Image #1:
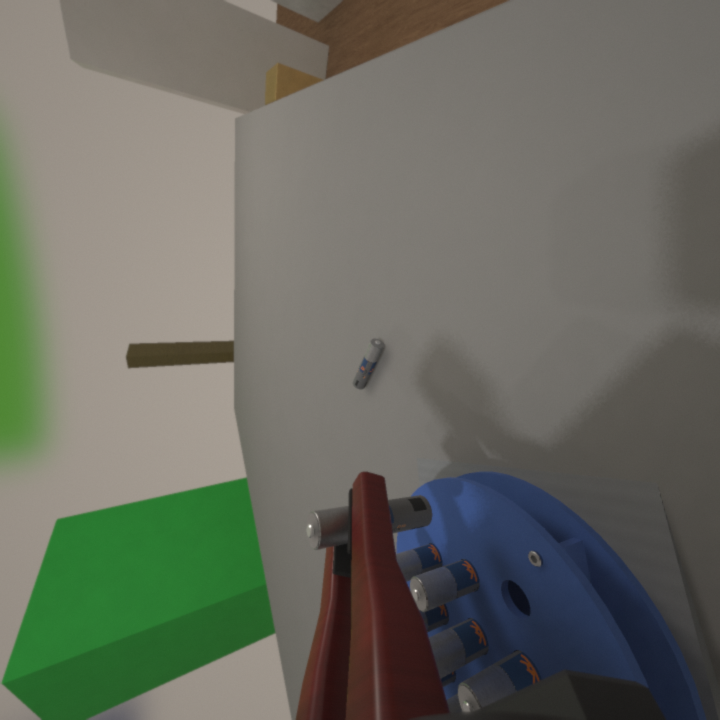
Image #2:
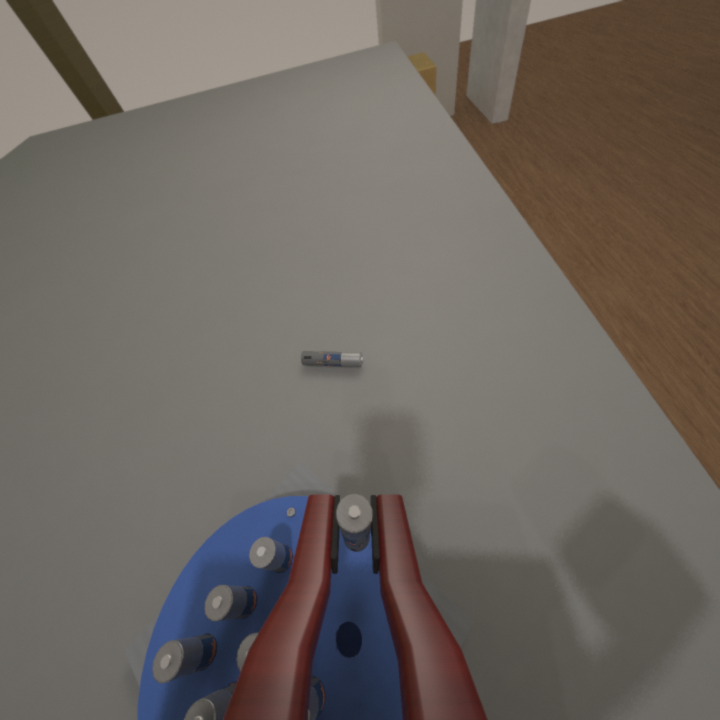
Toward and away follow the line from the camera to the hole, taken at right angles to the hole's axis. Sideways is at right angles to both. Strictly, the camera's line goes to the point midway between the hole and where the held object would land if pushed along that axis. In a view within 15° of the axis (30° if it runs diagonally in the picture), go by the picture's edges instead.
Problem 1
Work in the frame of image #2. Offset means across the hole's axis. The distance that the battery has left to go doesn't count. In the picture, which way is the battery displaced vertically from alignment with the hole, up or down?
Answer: Up
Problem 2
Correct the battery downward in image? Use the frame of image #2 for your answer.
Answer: Yes
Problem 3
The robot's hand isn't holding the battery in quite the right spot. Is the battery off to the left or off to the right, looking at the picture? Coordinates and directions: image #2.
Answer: It's off to the right.
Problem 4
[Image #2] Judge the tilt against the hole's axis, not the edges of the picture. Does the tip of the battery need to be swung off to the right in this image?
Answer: Yes.
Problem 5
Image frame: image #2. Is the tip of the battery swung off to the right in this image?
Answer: No.
